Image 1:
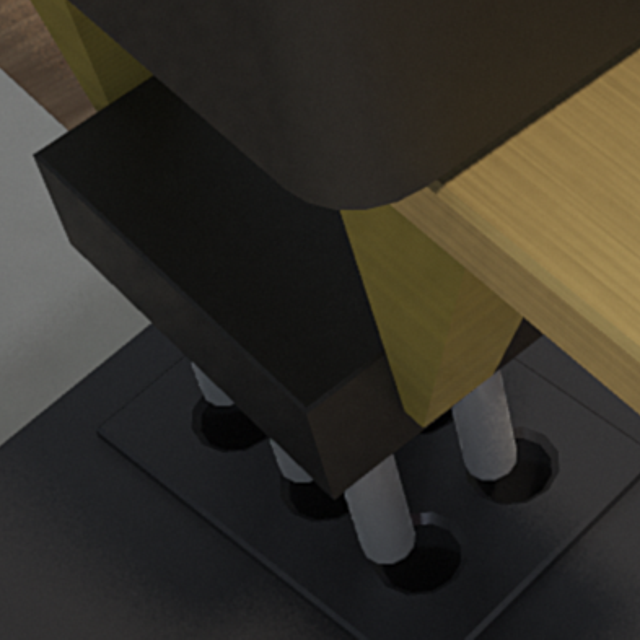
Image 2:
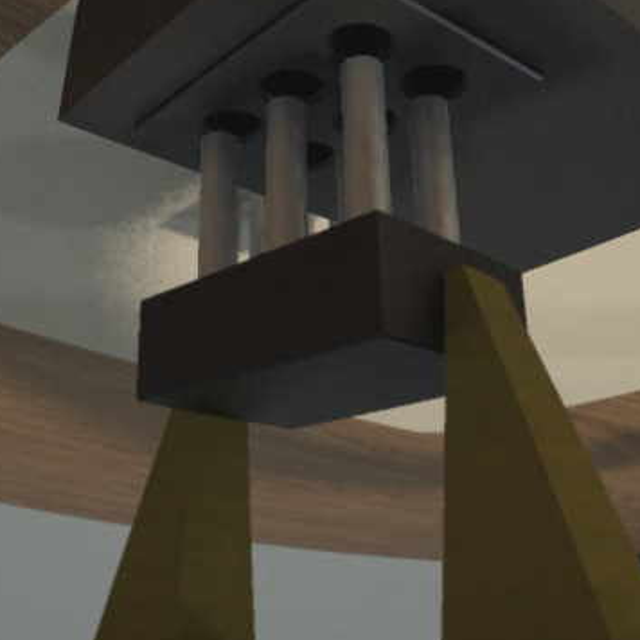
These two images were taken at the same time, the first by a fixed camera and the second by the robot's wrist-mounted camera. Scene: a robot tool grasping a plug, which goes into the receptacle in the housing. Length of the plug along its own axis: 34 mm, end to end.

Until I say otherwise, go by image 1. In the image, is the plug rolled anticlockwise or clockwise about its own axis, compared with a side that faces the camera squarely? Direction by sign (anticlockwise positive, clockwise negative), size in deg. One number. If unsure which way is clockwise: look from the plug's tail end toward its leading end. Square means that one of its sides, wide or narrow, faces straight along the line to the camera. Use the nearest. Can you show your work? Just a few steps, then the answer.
Across its leading end, its midline runs from [291, 471] to [420, 371]
Square to the camera, that would run from [275, 445] to [436, 396]
So it's rolled about 25° anticlockwise
So: 25
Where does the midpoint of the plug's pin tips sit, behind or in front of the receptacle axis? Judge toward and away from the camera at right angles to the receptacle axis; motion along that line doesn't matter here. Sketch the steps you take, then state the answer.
Image 1: leading end at [356, 420], receptacle at [373, 439]
Image 2: leading end at [320, 123], receptacle at [330, 106]
Let g be the gap along the axis, d the offset away from image 1's camera, and s the offset to the right in image 1
s ≈ -1.1 mm
In image 1 it looks 2.1 mm out along the axis: 0.59 g + 0.81 d = 2.1
In image 2 it looks 2.0 mm out along the axis: 0.85 g + 0.14 d - 0.5 s = 2.0
Solving: g = 1.5 mm, d = 1.5 mm
So: Behind
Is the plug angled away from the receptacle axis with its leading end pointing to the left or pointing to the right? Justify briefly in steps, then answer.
Leading end at [356, 420]
30 mm back along its center line: [296, 215]
If it were straight, that would be at [305, 207]
The difference has a component of 11.1 px to the left
At about 12.37 px/mm, that's 11.1 / 12.37 = 0.9 mm
Its tail end leans asin(0.9 / 30) = 2° that way, so its leading end points to the right
So: Right
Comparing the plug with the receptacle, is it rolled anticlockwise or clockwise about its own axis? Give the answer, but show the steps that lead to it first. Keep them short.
Across its leading end, its midline runs from [291, 471] to [420, 371]
Matched to the receptacle, that would run from [296, 476] to [414, 366]
So it's rolled about 6° clockwise
So: Clockwise
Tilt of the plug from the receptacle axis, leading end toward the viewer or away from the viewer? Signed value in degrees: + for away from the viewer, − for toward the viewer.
1
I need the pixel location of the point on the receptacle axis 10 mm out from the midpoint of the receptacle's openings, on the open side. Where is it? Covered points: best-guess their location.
[358, 374]
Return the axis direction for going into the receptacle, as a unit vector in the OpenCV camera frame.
[0.03, 0.67, 0.74]
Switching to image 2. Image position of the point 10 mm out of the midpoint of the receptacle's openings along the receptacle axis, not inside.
[330, 179]
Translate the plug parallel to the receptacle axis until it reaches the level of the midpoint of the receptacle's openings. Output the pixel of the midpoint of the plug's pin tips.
[320, 112]
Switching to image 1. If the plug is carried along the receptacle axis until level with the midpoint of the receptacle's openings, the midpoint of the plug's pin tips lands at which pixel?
[358, 429]
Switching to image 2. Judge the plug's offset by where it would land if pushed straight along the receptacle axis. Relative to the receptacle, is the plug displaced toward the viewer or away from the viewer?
Away from the viewer
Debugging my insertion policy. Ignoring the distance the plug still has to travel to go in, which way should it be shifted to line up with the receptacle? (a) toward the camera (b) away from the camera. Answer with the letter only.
a
